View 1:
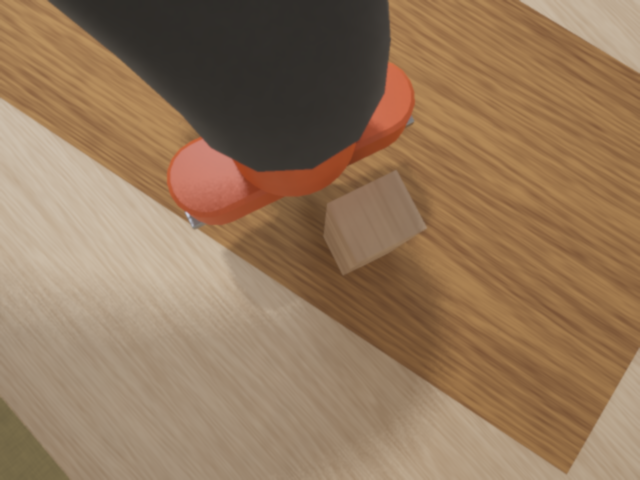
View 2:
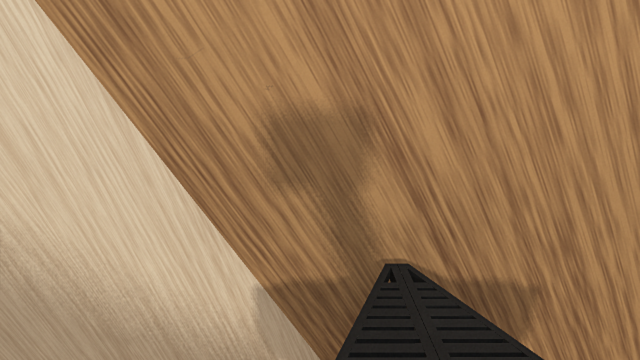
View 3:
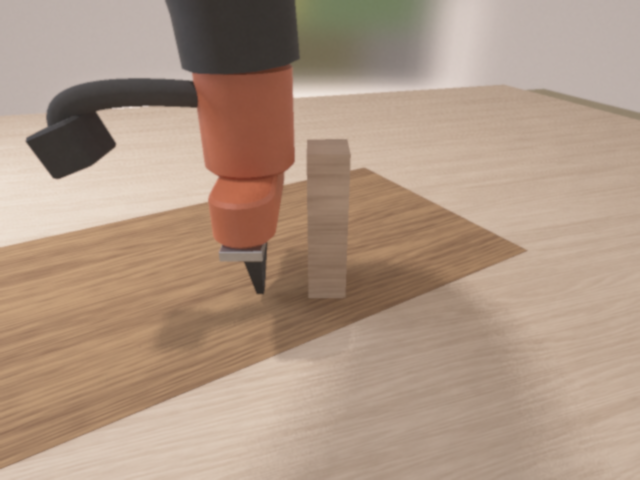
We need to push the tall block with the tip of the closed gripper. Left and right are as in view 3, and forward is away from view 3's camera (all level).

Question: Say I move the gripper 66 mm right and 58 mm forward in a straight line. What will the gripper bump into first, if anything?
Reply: The tall block
